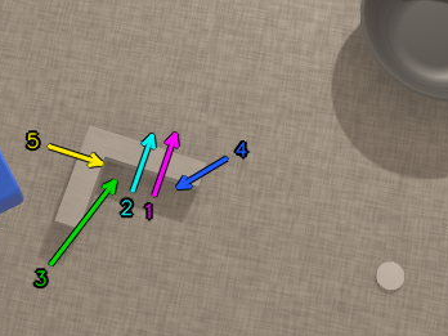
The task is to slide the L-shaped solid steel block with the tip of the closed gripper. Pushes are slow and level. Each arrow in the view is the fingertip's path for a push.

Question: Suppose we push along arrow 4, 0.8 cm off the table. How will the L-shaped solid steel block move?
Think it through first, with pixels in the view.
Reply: The push goes from [226, 158] to [178, 187].
In the view, it goes mostly left.
The center of mass is at [120, 170].
The push's line passes below the center of mass.
Pushing left, below the center of mass, turns it clockwise.
Answer: It slides, and turns clockwise by about 15° (seen from above).
